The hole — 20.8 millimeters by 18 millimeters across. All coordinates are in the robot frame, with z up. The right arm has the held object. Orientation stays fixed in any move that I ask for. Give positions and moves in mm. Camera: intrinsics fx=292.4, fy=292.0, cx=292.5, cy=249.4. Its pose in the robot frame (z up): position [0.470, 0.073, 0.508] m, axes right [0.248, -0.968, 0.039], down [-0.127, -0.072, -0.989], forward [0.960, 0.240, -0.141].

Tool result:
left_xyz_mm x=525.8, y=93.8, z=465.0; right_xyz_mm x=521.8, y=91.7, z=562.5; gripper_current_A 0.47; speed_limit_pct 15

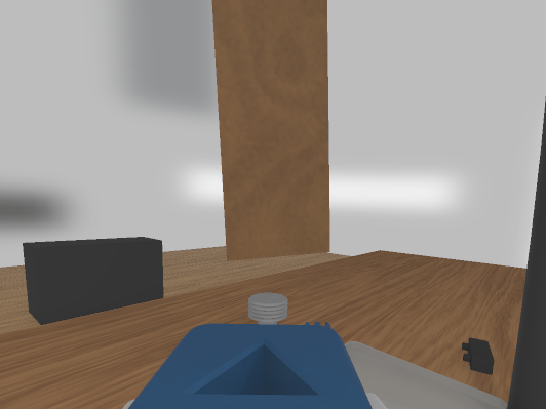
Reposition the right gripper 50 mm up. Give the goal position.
x=521.8, y=91.7, z=612.5
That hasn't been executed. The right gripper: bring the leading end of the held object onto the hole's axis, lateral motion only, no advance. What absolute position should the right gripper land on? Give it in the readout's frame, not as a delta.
x=515.2, y=91.5, z=562.5
